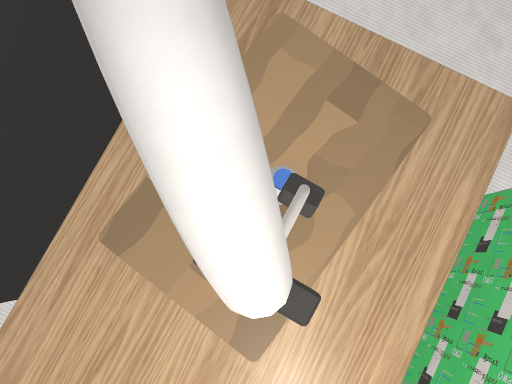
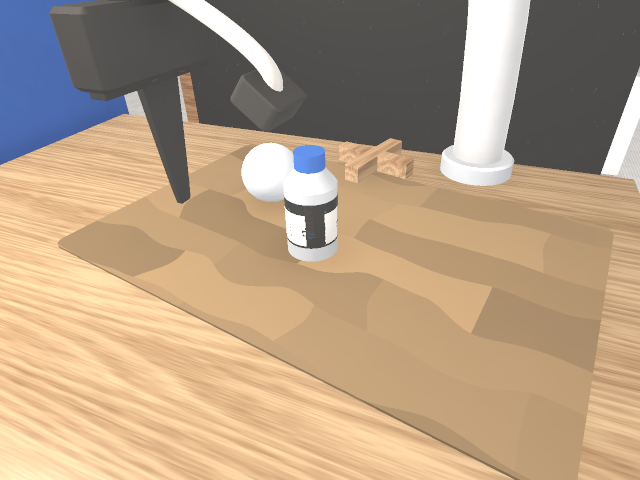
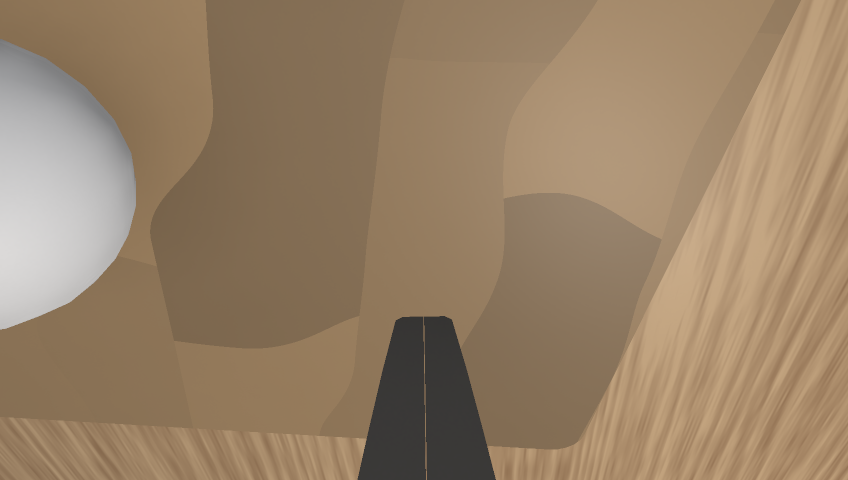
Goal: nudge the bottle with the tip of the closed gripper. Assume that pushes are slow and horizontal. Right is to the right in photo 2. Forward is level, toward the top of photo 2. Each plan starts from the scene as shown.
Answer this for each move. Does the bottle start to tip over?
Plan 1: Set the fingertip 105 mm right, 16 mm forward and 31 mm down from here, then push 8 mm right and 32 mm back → No.
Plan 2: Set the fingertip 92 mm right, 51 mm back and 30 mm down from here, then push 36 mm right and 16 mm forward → No.
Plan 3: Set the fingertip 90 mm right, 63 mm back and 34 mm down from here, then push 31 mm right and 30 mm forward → No.
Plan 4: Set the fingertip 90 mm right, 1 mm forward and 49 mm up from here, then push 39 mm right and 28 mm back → Yes.
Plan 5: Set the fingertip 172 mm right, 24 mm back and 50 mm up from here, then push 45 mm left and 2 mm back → Yes.
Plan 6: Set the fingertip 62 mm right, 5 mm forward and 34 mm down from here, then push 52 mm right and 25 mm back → No.
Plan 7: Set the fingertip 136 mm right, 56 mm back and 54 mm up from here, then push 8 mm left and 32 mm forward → Yes.
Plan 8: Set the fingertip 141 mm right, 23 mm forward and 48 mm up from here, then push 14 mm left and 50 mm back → Yes.
